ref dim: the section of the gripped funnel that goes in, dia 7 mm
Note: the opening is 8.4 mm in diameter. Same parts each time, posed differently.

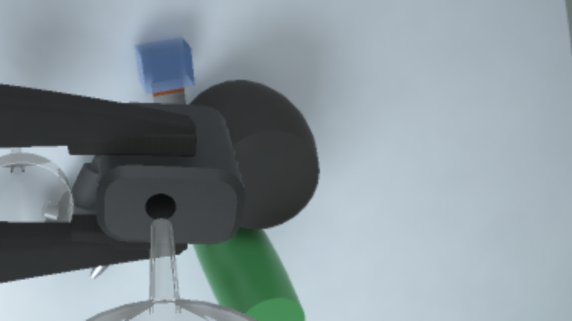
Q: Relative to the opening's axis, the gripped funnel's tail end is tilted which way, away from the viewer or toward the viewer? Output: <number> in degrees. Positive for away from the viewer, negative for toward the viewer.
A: 0.0

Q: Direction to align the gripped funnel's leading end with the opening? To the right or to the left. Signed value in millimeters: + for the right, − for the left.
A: 0.0

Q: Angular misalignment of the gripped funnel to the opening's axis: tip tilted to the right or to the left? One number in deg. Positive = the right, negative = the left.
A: 0.0

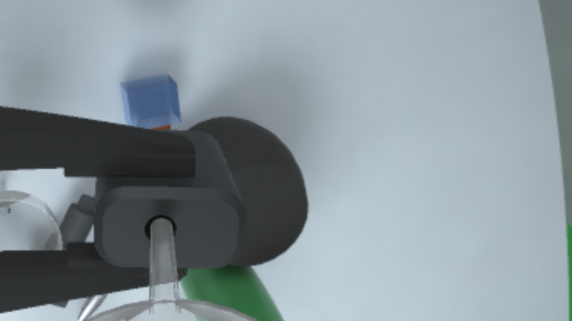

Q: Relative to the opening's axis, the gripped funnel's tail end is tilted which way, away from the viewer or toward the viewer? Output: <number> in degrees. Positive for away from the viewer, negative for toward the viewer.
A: 4.2

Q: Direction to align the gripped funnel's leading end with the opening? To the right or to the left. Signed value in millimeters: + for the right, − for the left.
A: -0.3

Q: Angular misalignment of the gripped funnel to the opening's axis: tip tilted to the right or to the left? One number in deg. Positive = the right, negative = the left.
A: 2.7

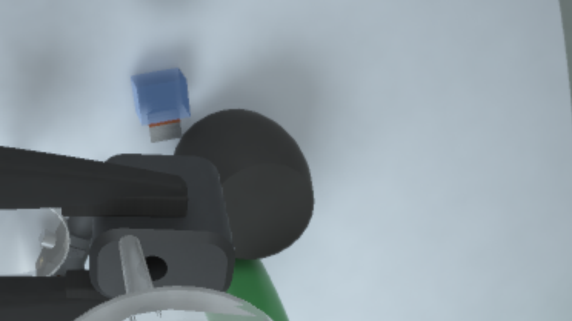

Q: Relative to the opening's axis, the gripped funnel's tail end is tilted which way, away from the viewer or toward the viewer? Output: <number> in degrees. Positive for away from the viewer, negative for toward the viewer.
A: -5.0

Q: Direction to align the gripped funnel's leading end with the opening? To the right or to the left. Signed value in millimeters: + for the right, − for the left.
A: 6.2

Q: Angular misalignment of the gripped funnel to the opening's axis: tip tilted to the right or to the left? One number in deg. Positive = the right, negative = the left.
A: -6.8

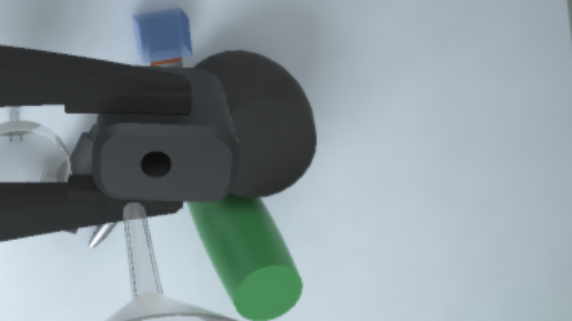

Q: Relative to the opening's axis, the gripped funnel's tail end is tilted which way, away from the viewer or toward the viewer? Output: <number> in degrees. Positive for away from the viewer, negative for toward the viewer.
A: 3.6

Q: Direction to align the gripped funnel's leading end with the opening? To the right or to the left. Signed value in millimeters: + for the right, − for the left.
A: 5.9

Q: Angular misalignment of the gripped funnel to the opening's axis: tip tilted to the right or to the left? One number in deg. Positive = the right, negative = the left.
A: -5.7
